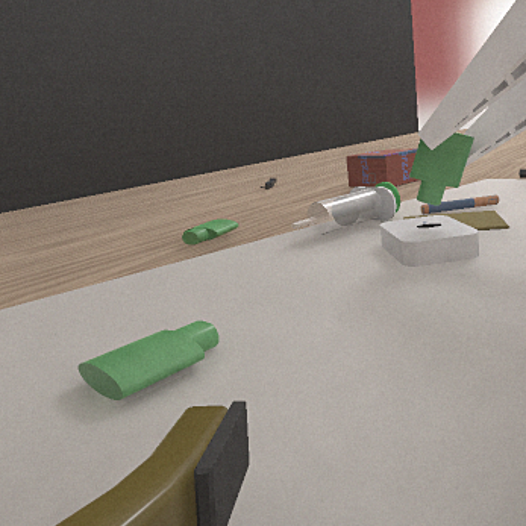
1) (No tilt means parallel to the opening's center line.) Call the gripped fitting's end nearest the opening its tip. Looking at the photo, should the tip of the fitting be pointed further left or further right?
It should be pointed further right.
